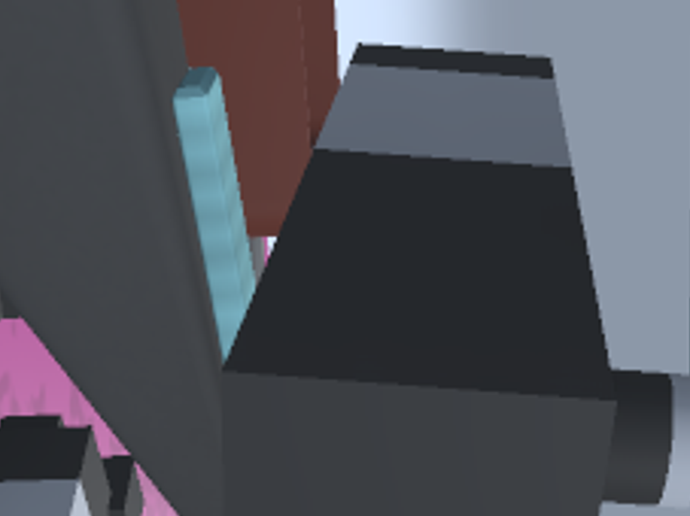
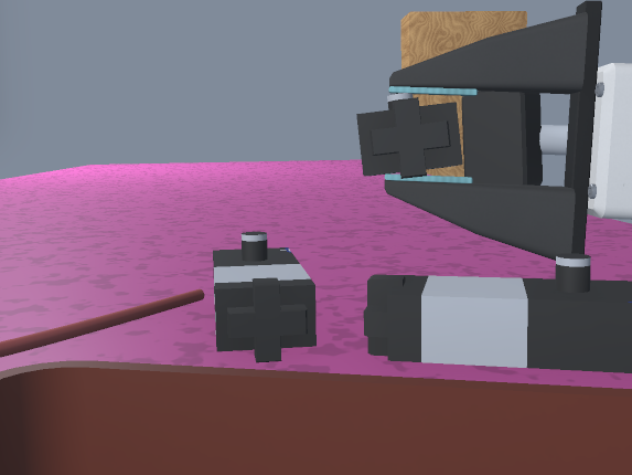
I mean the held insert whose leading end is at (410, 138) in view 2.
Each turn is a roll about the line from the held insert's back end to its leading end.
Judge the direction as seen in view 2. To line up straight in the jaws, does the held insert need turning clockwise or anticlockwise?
clockwise
